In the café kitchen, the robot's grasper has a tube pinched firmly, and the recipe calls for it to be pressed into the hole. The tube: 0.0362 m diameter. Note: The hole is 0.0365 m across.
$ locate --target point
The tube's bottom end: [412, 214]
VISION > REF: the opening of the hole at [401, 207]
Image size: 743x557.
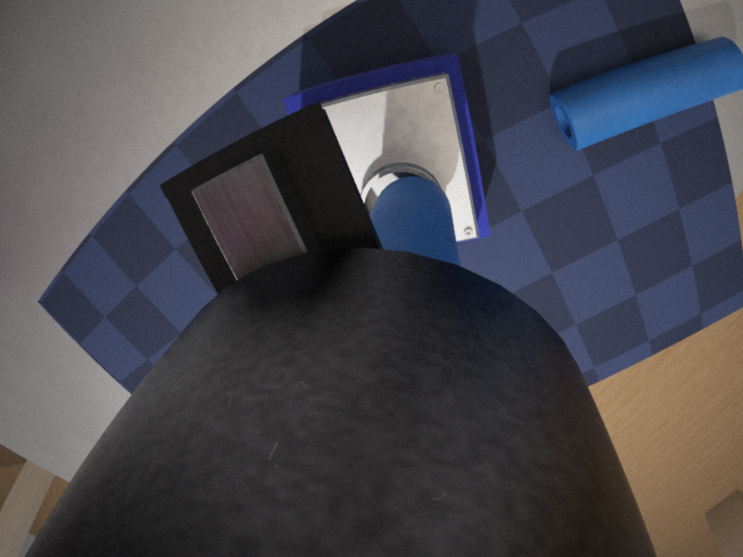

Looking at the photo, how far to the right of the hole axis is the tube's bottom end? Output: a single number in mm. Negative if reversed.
5
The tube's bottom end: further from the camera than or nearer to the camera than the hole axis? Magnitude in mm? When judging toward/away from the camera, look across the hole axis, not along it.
Nearer, 1 mm
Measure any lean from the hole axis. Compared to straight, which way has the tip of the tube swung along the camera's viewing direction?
Away from the camera
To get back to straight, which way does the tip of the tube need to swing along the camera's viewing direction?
Toward the camera
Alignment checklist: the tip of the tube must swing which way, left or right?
left
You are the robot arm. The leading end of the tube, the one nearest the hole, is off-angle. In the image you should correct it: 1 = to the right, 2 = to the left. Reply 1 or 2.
2
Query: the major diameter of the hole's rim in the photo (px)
75 px
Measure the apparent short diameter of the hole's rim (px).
69 px
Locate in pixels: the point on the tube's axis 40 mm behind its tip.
[408, 242]
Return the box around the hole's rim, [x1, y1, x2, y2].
[364, 172, 439, 241]
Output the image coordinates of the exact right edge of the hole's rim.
[439, 207]
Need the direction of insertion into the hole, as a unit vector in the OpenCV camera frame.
[-0.05, -0.59, 0.80]
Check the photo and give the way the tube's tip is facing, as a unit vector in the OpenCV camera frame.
[0.00, -0.51, 0.86]
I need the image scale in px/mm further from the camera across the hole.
1.9
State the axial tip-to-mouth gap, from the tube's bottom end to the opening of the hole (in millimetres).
11 mm
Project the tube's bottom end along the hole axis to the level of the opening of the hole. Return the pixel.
[412, 206]
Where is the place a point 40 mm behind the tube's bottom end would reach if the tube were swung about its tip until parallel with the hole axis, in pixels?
[414, 252]
